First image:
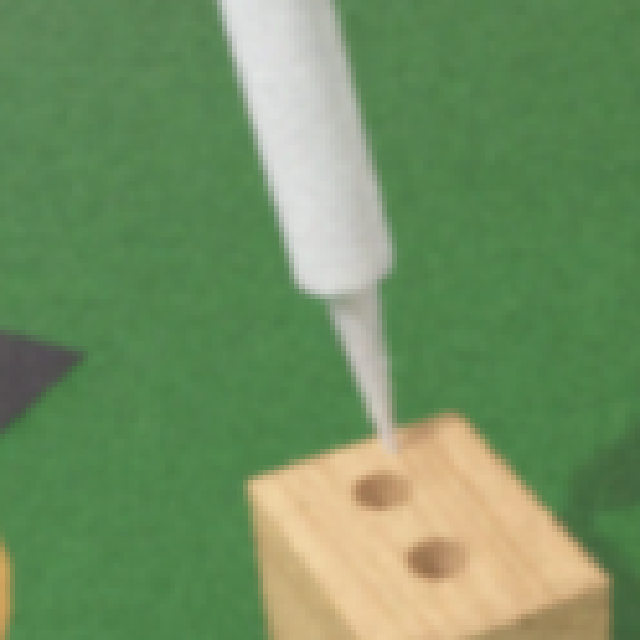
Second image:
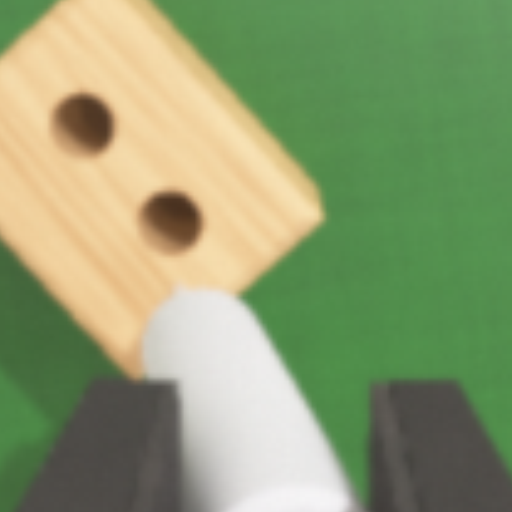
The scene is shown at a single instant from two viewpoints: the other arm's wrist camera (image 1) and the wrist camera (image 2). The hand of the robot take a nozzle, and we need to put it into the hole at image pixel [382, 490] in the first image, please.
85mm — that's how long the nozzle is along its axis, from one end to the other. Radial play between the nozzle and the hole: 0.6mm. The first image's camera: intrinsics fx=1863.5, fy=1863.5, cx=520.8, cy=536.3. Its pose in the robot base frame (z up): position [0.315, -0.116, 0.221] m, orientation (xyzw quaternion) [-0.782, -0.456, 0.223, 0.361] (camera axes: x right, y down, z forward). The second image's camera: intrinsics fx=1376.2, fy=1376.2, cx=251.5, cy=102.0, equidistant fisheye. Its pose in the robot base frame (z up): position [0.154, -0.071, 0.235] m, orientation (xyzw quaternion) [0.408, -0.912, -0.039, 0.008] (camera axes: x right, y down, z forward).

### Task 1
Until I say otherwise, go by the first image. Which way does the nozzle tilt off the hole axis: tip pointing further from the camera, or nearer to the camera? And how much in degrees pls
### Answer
3° nearer
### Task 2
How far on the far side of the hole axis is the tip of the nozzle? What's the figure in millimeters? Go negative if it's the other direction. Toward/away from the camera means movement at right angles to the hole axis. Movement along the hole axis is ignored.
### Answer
8
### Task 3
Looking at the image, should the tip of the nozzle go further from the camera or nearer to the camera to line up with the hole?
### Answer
Nearer
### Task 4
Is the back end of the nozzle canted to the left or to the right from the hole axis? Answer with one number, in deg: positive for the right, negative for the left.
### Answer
-8
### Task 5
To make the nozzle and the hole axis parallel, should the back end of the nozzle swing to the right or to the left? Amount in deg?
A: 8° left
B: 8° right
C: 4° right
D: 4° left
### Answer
B
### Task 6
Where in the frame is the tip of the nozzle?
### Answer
(392, 450)
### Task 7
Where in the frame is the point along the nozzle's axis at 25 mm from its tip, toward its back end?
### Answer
(349, 285)
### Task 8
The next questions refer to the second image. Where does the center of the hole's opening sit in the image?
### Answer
(170, 222)
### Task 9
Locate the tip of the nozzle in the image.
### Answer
(179, 289)
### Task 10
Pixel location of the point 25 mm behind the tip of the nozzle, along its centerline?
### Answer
(199, 341)
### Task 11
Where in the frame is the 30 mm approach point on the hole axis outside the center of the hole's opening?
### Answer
(146, 273)
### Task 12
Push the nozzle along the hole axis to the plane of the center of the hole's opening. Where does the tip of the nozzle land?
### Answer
(179, 288)
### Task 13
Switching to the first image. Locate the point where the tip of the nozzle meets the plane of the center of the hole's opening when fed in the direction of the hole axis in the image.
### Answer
(392, 451)
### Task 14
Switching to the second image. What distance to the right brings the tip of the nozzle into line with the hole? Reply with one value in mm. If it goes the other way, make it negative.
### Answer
-1
